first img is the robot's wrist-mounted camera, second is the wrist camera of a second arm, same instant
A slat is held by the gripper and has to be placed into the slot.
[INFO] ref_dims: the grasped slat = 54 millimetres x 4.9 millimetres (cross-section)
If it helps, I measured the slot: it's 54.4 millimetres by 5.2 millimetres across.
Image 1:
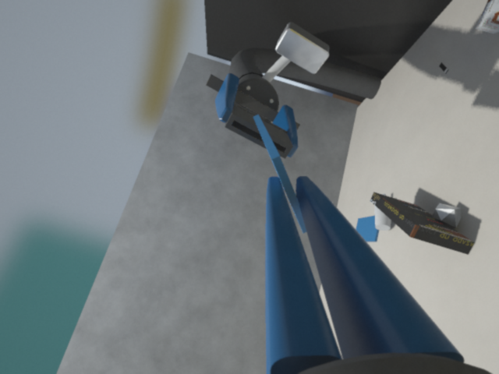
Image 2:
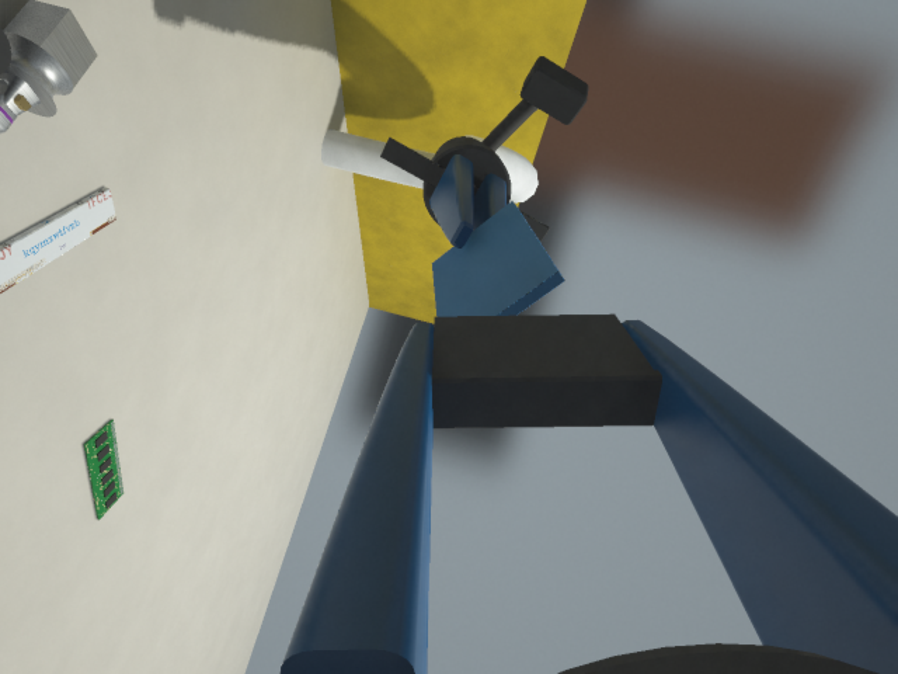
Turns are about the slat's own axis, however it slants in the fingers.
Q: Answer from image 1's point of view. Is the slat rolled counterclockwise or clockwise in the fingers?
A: counterclockwise
